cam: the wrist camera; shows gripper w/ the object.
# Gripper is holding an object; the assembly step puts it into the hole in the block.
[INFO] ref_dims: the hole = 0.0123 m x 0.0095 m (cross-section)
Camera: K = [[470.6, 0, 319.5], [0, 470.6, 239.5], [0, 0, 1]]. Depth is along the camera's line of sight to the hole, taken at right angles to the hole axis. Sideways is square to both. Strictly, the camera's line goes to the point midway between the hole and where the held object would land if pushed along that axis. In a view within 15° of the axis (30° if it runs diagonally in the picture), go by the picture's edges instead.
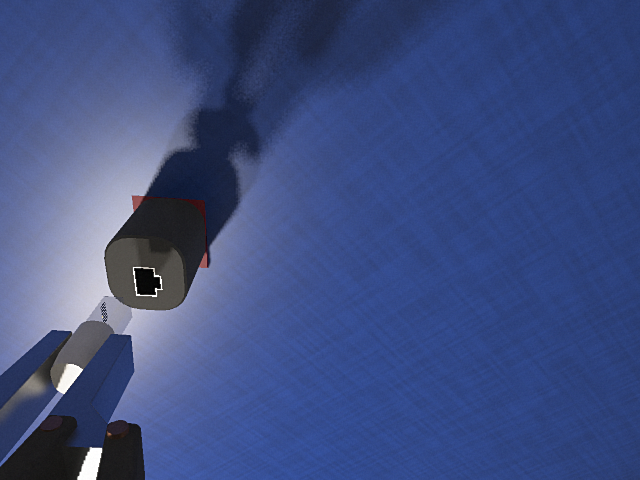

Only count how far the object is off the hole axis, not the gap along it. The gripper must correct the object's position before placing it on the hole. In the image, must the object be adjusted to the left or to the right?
To the right
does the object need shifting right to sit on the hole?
yes
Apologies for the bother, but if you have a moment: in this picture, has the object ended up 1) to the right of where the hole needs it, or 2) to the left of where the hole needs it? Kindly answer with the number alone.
2
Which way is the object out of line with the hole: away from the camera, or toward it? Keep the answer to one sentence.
It is out of line away from the camera.
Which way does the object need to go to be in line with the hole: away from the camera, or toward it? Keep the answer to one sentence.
It needs to go toward the camera.
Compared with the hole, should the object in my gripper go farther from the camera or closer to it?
It should go closer to the camera.
